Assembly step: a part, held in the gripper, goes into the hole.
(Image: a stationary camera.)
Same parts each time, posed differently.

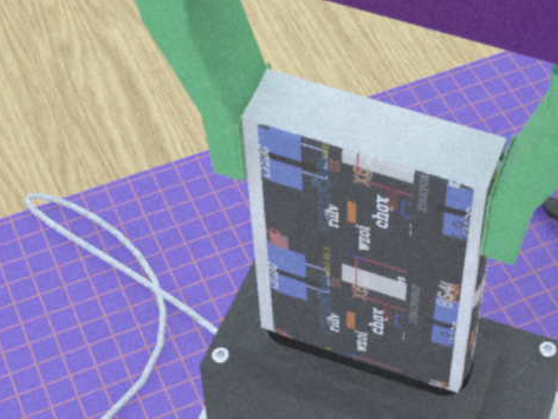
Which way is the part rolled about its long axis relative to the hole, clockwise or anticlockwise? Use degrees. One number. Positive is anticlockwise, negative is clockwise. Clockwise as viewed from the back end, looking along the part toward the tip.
0
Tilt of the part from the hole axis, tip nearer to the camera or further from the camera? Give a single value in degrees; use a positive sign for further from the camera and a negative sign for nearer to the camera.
+4
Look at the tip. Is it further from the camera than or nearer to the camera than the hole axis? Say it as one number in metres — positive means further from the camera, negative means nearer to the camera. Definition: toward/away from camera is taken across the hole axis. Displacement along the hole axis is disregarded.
+0.0004
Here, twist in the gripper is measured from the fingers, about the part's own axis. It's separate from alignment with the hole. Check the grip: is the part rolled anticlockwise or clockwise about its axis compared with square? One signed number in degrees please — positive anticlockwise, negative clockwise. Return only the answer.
0
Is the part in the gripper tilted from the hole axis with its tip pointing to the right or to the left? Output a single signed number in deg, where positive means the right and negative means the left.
0
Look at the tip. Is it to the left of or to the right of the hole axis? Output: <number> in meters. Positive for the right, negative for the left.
+0.0001
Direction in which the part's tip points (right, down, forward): [0.00, 0.61, 0.79]

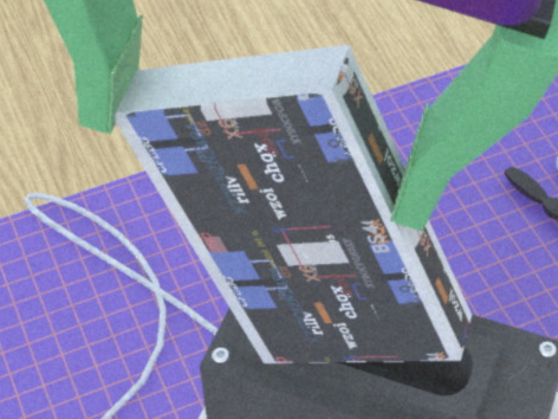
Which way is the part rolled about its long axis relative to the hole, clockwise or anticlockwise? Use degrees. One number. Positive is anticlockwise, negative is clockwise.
+6
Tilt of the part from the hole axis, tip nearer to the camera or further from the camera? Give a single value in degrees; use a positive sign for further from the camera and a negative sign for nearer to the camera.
-7
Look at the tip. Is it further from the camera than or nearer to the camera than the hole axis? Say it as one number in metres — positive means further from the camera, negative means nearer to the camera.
-0.0072
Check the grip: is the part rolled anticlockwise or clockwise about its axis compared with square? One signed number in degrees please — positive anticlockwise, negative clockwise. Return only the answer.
-1
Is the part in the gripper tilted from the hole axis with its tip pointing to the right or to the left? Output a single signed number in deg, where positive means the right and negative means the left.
+21
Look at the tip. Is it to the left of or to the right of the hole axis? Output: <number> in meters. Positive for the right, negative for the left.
-0.0004
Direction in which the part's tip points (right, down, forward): [0.34, 0.72, 0.61]

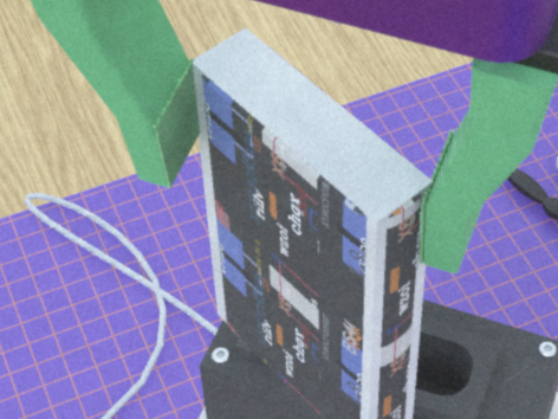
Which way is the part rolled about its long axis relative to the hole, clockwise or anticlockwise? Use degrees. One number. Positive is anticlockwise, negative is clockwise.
-27
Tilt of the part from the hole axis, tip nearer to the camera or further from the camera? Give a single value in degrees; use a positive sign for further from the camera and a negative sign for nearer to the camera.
+1
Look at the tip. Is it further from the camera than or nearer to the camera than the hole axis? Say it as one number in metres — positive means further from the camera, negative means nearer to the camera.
-0.0283
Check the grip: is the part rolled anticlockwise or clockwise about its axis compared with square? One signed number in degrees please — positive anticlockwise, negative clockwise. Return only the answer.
-27
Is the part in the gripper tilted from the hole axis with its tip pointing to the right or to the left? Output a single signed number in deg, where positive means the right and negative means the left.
0
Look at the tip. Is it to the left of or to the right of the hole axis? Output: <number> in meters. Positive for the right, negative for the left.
-0.0175
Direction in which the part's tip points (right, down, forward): [-0.01, 0.66, 0.75]

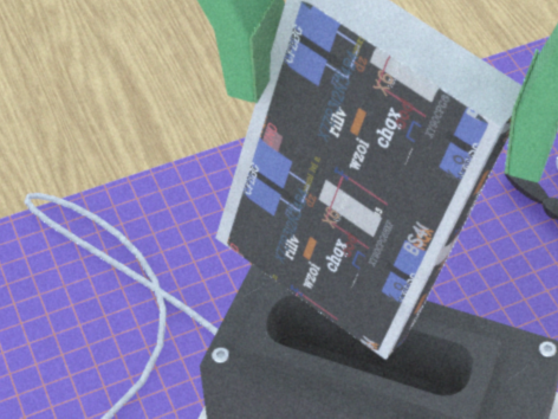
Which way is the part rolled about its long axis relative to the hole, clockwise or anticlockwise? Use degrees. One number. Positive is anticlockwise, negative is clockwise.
-13
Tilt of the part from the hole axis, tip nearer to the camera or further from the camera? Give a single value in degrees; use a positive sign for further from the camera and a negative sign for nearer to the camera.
0
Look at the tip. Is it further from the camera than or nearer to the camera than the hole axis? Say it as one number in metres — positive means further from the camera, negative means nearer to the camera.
+0.0112
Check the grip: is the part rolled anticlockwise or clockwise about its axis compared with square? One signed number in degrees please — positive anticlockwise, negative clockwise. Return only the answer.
-12
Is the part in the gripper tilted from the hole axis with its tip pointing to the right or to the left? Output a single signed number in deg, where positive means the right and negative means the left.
-14
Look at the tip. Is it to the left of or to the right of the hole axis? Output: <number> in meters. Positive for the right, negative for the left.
-0.0175
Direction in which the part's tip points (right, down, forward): [-0.25, 0.65, 0.72]

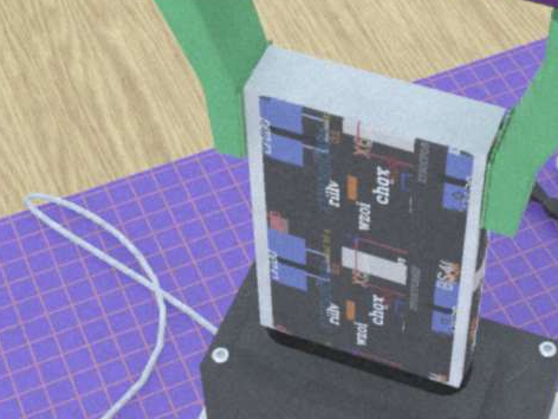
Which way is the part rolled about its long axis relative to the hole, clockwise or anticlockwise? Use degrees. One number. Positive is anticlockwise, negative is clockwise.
0
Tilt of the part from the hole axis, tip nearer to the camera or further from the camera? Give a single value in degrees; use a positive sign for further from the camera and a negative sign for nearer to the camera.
0
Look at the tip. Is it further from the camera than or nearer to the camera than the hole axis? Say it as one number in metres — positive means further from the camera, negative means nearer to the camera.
0.0000
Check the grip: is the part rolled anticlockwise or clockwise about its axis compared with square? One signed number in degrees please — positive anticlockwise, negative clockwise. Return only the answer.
0
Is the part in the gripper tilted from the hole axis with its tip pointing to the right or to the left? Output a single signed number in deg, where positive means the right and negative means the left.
0
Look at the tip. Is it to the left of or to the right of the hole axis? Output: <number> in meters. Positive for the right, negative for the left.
0.0000
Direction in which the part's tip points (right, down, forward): [-0.01, 0.67, 0.74]

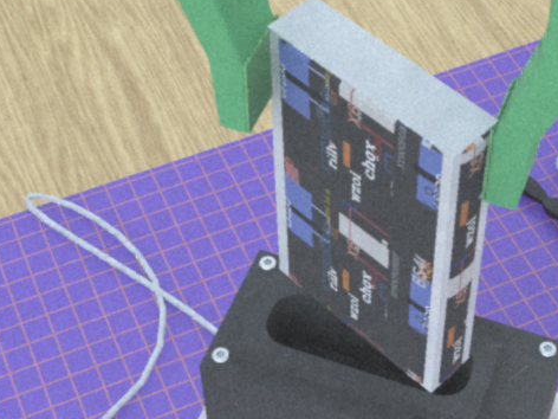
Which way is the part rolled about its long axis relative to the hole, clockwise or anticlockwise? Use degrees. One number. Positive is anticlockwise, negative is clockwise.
-24
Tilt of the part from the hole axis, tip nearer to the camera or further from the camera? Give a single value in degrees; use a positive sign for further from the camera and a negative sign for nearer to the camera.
0
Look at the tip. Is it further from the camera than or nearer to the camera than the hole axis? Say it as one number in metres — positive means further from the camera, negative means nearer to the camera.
+0.0047
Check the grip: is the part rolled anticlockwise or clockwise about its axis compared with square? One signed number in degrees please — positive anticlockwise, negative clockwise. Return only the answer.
-24
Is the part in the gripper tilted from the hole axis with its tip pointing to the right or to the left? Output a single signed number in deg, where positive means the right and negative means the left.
0
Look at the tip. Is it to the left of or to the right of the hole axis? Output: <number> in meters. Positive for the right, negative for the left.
+0.0011
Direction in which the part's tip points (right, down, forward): [-0.01, 0.67, 0.74]
